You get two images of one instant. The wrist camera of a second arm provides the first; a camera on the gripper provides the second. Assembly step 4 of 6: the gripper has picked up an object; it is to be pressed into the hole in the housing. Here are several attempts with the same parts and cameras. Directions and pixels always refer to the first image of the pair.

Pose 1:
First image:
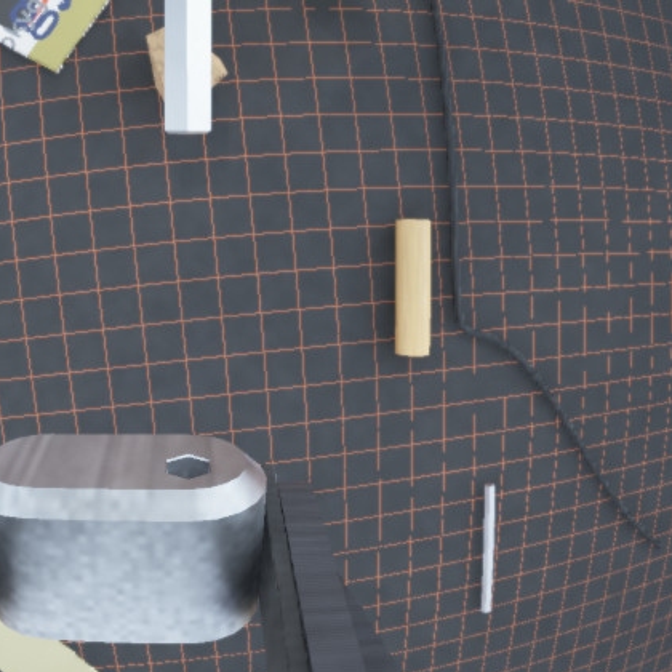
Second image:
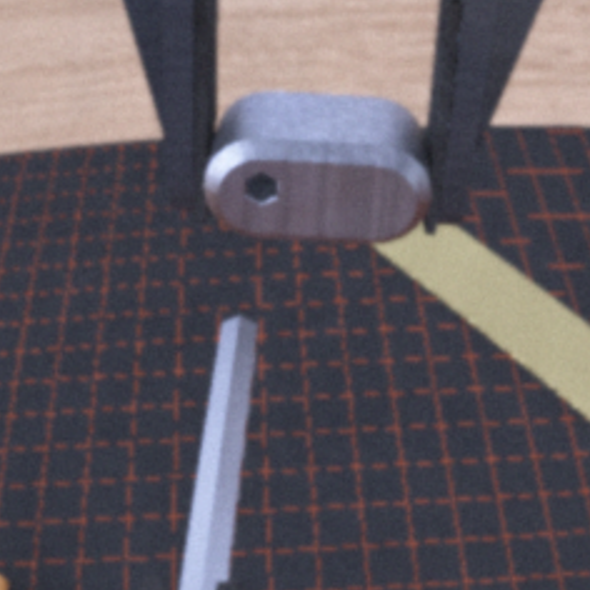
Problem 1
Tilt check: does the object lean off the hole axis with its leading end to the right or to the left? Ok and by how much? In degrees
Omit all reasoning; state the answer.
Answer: 0.0 degrees
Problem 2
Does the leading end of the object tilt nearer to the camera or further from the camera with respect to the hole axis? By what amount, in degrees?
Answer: 0.0 degrees
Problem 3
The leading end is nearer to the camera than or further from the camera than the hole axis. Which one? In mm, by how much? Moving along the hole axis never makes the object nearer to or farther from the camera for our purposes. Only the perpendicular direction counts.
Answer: 0.0 mm
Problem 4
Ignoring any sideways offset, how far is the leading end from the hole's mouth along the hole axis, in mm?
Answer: 28.2 mm

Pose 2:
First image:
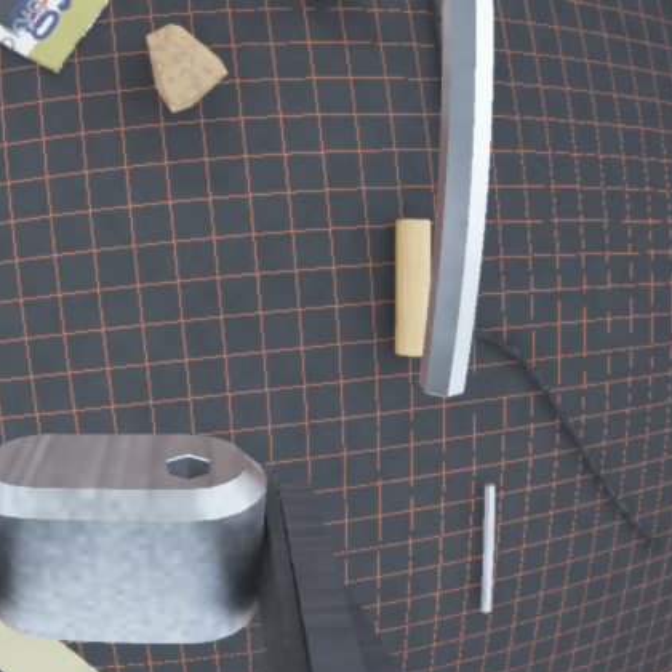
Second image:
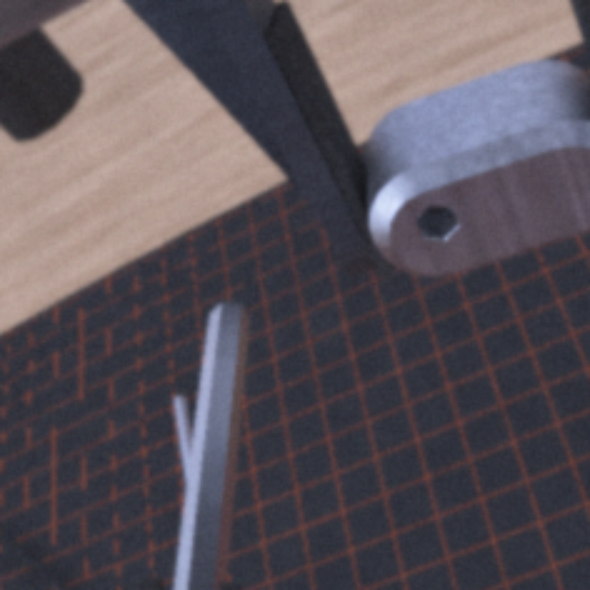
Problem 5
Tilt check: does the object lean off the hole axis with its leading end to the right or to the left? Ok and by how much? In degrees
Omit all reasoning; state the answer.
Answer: 0.0 degrees
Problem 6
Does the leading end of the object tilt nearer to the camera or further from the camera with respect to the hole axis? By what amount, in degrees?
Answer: 0.0 degrees
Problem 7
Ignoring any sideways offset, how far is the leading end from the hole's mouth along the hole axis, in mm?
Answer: 8.7 mm

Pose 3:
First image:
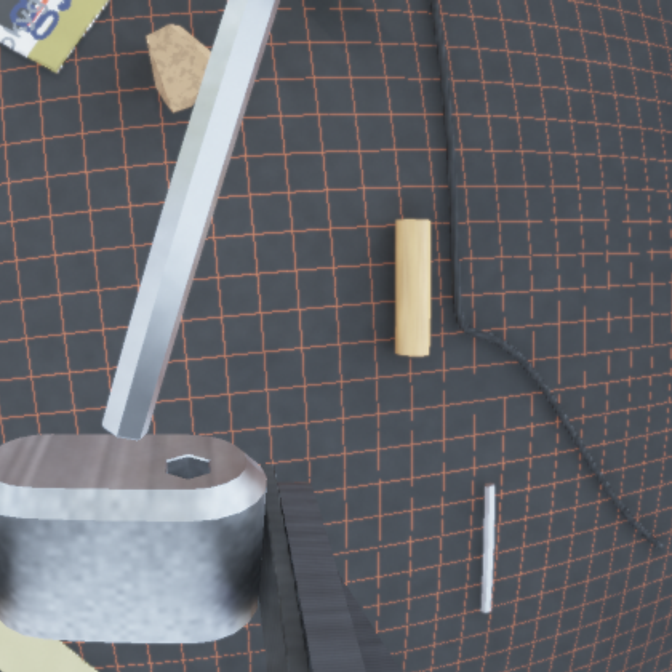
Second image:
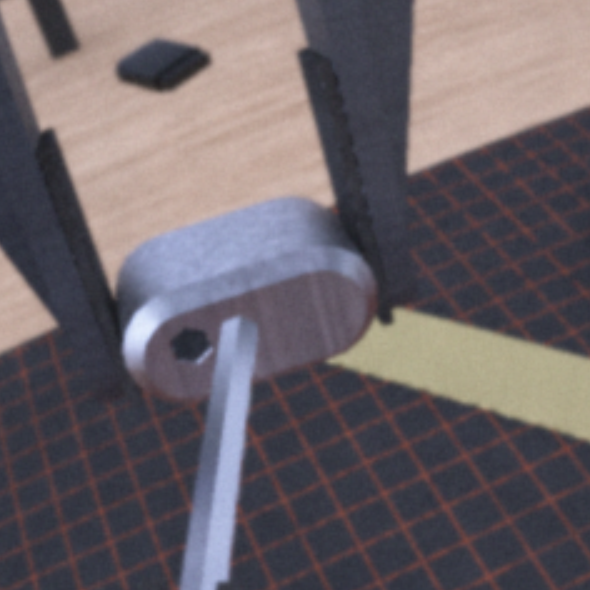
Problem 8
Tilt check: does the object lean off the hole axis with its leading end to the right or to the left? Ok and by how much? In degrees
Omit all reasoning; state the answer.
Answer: 16.9 degrees left
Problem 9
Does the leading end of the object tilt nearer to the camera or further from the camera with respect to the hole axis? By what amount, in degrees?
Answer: 3.6 degrees nearer
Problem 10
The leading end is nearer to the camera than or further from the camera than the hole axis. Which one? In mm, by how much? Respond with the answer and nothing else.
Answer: 2.5 mm nearer
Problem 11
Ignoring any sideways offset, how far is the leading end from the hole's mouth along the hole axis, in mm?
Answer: 4.8 mm

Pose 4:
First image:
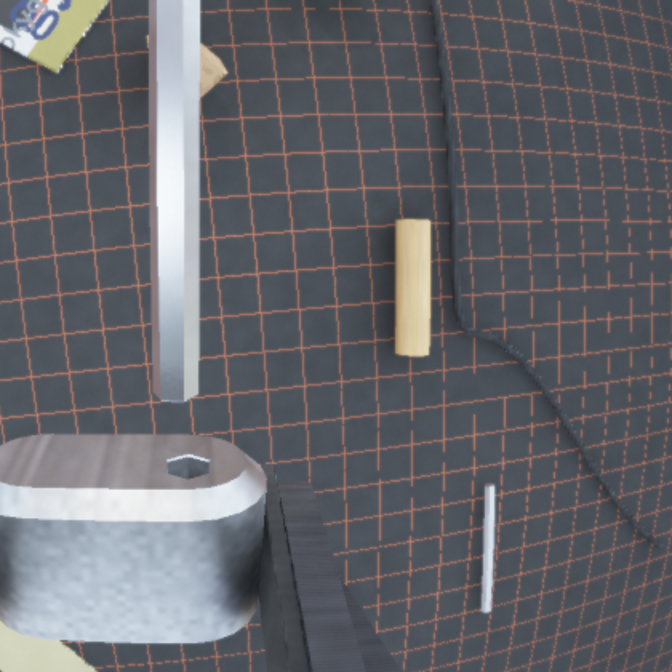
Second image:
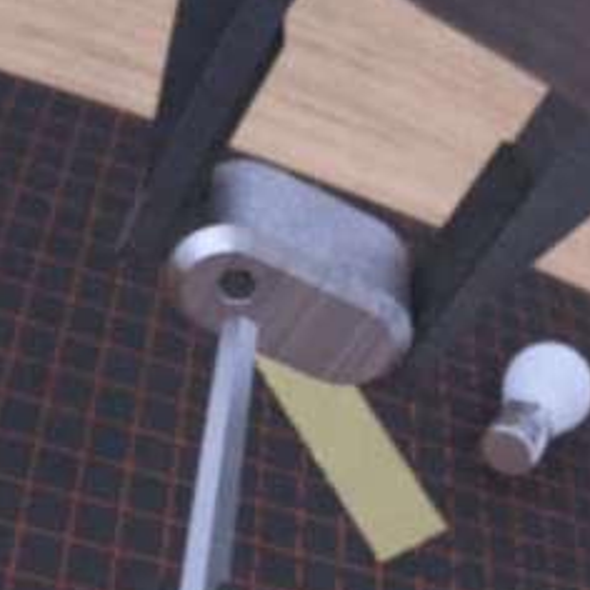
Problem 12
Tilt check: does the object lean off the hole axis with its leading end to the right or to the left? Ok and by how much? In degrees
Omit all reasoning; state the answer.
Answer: 0.0 degrees
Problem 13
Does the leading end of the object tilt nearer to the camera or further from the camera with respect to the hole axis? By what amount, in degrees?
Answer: 0.0 degrees
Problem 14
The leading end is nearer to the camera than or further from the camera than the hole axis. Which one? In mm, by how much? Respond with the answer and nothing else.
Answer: 0.1 mm further
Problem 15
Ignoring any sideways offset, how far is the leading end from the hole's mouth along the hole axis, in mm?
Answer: 6.8 mm

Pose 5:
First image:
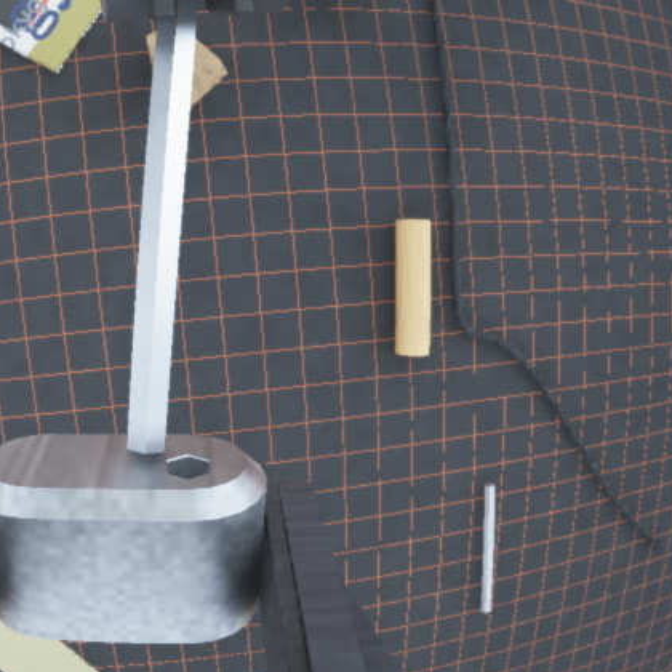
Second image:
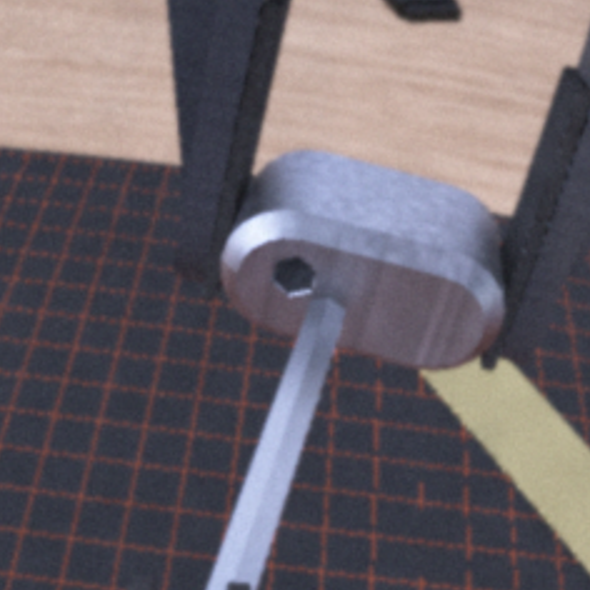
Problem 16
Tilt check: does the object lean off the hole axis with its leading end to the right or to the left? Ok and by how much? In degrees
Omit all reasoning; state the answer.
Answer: 4.7 degrees left
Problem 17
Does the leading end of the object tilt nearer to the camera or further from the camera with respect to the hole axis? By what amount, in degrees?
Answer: 8.6 degrees nearer
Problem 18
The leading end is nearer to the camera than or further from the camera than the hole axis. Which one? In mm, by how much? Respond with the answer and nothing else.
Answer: 2.8 mm further
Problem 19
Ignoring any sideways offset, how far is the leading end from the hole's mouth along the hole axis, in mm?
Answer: 0.4 mm
